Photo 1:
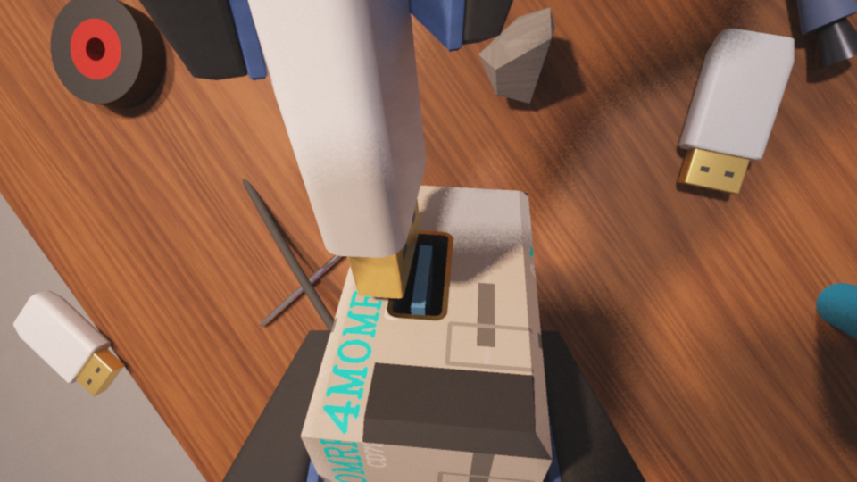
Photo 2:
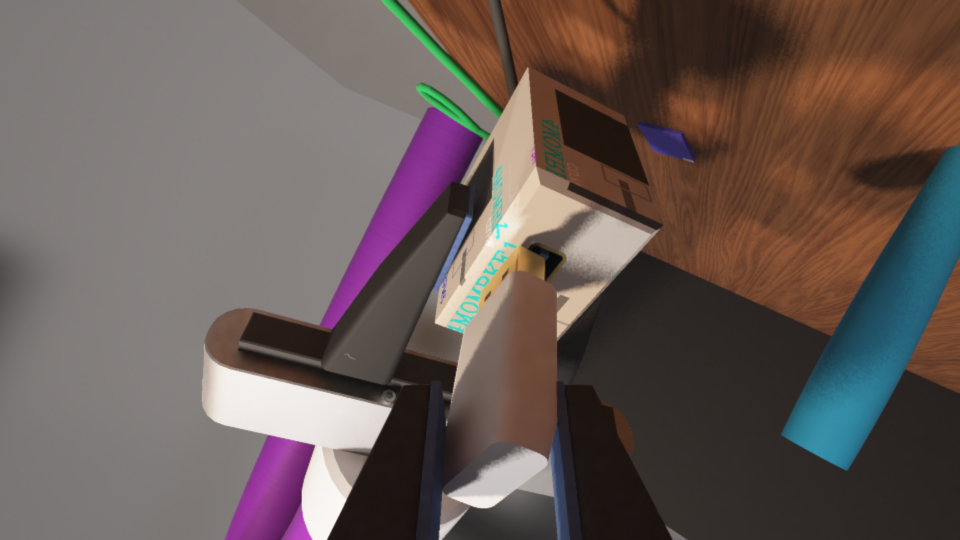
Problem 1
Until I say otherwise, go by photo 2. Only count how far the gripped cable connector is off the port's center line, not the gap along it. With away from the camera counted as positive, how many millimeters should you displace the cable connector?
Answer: 2.6 mm

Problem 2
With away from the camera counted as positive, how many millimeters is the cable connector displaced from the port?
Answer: -2.6 mm

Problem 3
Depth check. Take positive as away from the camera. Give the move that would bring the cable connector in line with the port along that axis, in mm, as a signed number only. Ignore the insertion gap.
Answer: +2.6

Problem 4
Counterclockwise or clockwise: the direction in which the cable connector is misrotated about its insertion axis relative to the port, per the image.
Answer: clockwise

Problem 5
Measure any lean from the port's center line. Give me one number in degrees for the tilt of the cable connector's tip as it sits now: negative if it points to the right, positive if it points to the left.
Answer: -4°

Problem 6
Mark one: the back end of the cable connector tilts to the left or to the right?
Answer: left

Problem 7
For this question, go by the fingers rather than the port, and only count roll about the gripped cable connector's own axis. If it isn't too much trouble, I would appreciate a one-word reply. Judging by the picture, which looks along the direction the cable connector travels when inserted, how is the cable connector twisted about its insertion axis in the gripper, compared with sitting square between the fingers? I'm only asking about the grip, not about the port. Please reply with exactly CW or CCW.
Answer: CW

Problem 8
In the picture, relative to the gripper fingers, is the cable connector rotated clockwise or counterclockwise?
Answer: It's rotated clockwise.

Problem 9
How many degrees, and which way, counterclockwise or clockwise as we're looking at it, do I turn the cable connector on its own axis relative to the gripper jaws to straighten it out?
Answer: 30 degrees counterclockwise

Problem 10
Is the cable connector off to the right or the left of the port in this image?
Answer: The left

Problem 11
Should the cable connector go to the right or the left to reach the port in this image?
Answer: The right

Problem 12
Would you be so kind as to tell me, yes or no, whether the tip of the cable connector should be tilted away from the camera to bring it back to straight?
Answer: No

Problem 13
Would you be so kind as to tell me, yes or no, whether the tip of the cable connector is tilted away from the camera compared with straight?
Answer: Yes

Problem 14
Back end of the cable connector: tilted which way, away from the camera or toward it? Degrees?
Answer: Toward the camera, 3°
